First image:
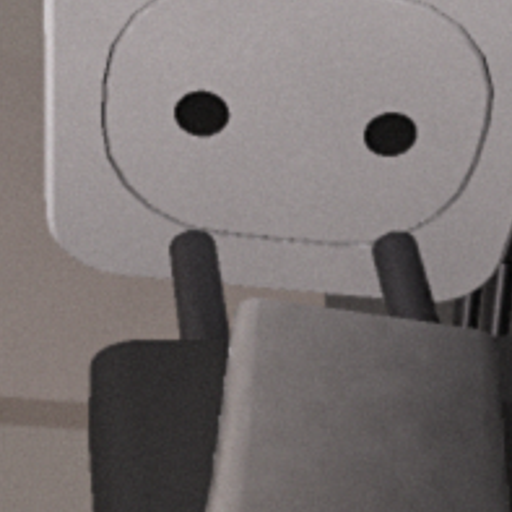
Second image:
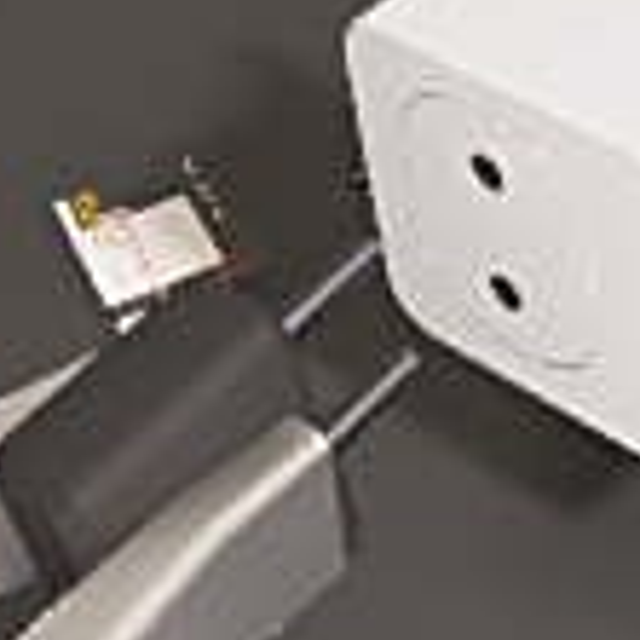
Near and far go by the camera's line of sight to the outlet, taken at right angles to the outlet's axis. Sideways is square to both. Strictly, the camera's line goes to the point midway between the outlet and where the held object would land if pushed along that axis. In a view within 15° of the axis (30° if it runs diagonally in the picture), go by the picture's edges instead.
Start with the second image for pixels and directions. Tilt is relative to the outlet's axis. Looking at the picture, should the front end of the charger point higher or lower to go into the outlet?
lower
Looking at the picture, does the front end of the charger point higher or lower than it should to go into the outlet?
higher
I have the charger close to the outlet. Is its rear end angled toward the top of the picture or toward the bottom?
Bottom
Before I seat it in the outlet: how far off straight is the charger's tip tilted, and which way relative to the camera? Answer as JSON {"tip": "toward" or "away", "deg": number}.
{"tip": "toward", "deg": 5}
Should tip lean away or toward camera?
away
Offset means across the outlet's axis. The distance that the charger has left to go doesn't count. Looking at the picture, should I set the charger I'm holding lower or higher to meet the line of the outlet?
lower
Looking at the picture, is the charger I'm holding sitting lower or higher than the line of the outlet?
higher
